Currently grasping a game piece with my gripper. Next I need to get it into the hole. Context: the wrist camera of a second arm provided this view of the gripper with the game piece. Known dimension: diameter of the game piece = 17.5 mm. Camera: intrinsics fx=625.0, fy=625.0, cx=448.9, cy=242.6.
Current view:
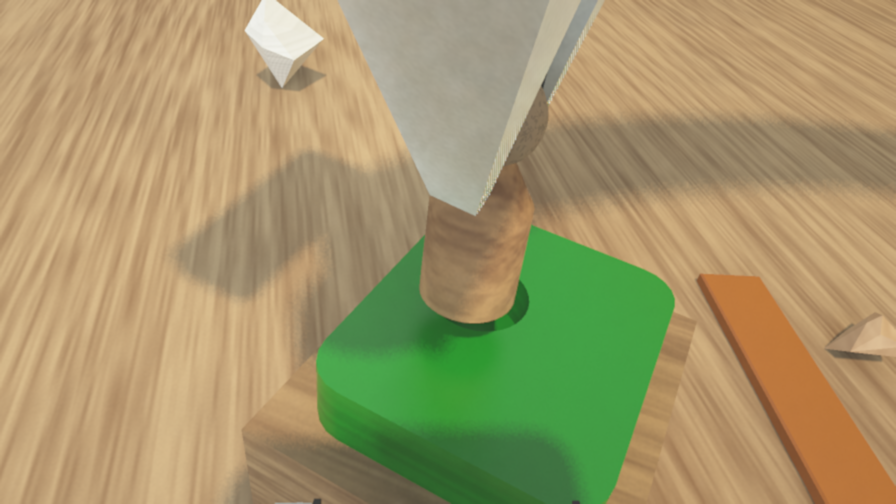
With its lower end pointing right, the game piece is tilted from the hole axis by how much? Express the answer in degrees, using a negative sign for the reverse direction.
1

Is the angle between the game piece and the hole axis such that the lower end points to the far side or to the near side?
near side

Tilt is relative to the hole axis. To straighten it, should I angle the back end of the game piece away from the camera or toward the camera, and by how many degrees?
Toward the camera, 4 degrees

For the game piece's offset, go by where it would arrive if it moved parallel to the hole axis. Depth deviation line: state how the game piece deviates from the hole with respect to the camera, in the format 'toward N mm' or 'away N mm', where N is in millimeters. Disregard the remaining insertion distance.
toward 8 mm

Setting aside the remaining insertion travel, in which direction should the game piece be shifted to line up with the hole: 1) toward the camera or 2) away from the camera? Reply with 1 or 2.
2
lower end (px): [466, 292]
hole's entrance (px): [479, 293]
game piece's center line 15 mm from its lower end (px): [478, 224]
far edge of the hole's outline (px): [485, 261]
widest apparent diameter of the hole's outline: 102 px
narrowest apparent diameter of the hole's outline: 69 px
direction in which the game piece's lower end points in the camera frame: [-0.11, 0.81, 0.57]
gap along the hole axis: 7 mm
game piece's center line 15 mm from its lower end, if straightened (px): [478, 228]
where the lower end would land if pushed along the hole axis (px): [461, 318]
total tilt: 4°
